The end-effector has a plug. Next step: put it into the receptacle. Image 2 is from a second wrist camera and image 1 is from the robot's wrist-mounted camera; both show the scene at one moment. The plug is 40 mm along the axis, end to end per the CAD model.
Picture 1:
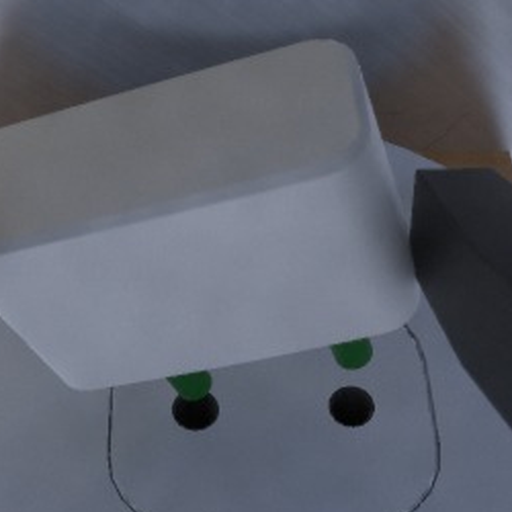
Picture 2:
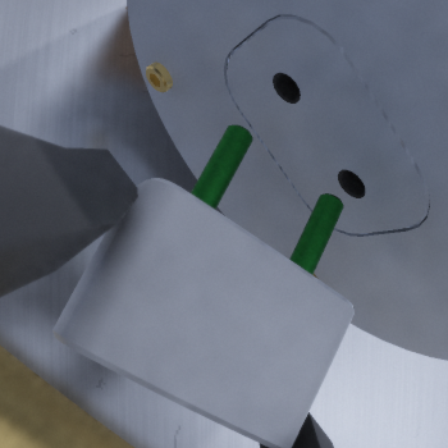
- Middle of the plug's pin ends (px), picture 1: [274, 371]
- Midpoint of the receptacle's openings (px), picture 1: [274, 408]
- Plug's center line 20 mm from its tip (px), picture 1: [216, 277]
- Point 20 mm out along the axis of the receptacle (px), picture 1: [290, 321]
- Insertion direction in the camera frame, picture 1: [0.00, 0.69, 0.73]
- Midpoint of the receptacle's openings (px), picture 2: [320, 136]
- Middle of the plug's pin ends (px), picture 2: [289, 166]
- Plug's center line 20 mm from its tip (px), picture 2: [233, 277]
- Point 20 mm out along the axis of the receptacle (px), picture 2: [235, 208]
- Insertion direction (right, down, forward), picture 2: [0.71, -0.64, 0.31]
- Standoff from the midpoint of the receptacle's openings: 8 mm
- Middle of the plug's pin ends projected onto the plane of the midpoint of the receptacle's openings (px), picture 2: [318, 141]
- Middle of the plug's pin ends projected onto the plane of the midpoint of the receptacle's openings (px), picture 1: [268, 401]

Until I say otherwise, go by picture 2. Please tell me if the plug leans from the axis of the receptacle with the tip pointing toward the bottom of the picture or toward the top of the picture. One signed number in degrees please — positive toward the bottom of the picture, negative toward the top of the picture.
-20

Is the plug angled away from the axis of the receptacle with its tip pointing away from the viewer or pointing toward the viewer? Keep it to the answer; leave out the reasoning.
Toward

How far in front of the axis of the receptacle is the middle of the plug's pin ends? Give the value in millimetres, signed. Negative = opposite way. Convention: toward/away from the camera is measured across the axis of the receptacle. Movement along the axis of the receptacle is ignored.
-1

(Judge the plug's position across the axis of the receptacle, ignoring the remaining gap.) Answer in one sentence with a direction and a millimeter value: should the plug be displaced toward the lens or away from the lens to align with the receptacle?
It should be displaced 1 mm toward the lens.
